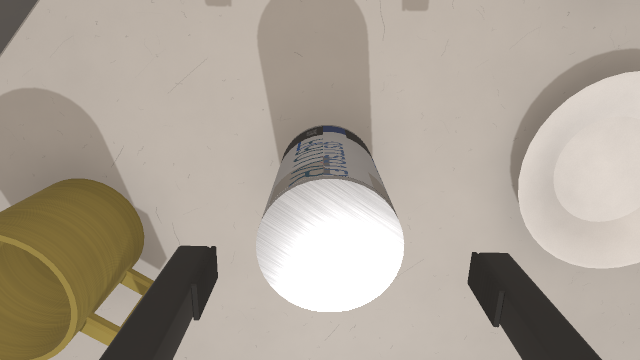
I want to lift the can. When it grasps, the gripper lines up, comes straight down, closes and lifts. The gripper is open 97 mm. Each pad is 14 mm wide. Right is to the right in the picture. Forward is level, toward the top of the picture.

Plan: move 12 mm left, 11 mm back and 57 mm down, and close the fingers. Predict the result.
It's held firmly, and lifts cleanly.
